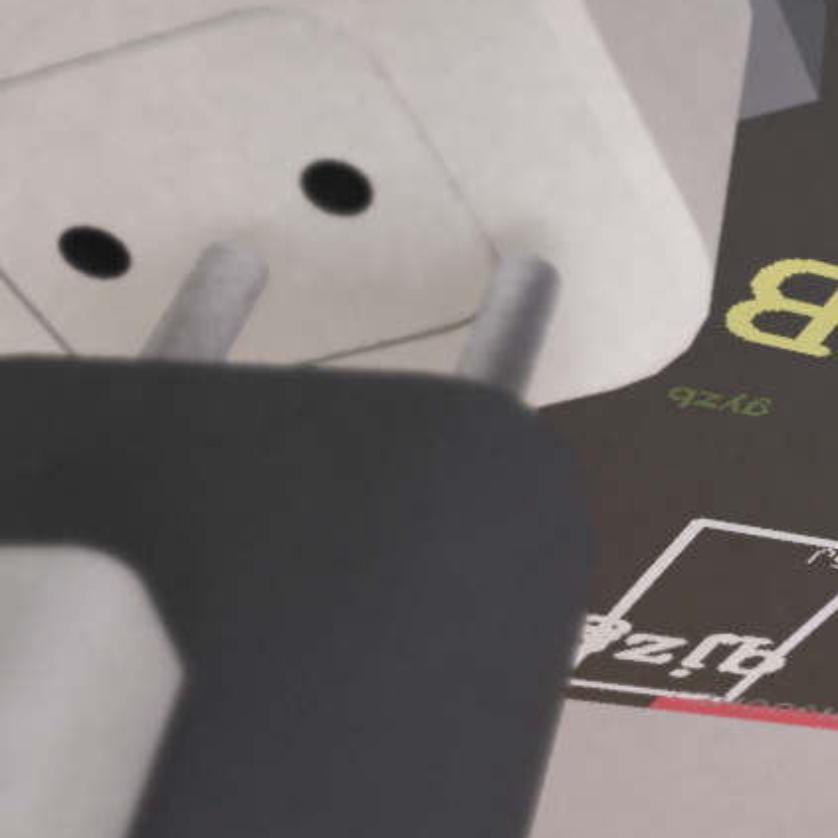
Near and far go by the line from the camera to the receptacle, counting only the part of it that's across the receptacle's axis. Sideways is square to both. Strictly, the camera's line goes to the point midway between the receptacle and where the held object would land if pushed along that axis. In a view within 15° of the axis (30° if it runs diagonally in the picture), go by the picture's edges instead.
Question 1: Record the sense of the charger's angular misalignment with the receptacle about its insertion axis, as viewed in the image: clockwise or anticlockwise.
clockwise
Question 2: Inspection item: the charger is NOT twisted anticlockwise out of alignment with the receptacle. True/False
True
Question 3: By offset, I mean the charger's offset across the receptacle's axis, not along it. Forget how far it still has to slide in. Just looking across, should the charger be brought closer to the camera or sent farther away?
farther away
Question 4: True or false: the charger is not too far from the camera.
True
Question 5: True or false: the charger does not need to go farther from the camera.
False
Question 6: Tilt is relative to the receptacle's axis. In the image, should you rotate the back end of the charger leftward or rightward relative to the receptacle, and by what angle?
Rightward, 3°
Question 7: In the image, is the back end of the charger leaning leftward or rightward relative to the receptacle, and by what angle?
Leftward, 3°
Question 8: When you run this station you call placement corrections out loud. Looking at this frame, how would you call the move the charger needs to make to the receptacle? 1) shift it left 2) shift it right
1
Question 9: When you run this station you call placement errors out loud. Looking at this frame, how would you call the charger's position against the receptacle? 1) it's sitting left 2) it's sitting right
2
